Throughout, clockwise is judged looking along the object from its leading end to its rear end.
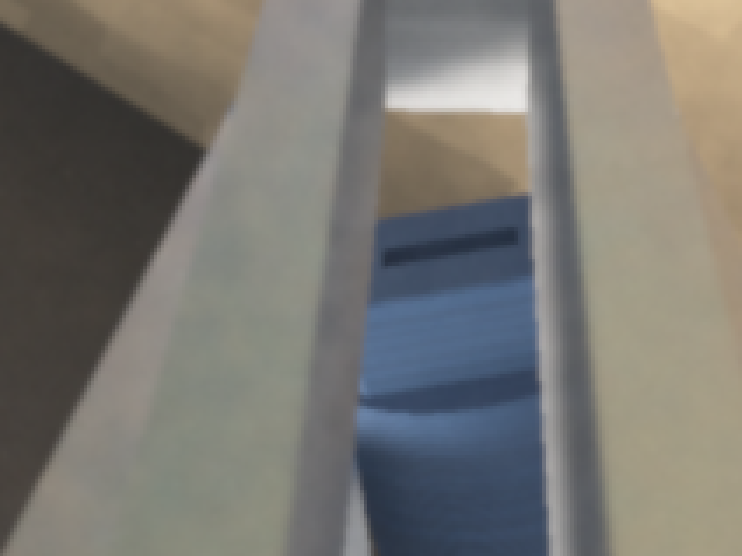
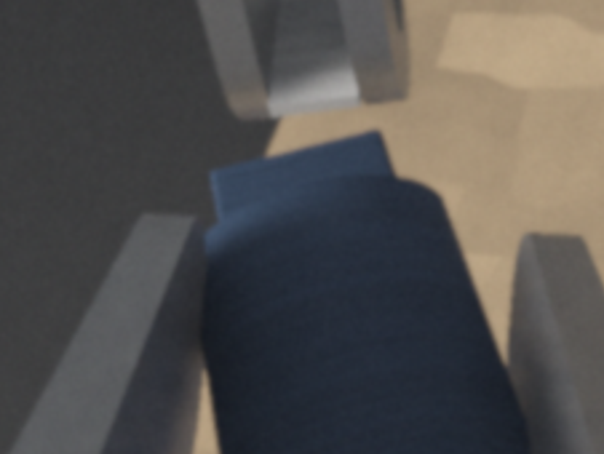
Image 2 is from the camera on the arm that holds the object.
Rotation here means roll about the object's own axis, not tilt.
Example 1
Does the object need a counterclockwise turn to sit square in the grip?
Yes
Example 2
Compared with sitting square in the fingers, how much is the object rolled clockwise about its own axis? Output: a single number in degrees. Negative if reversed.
11.1
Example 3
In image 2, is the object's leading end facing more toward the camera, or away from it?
Away
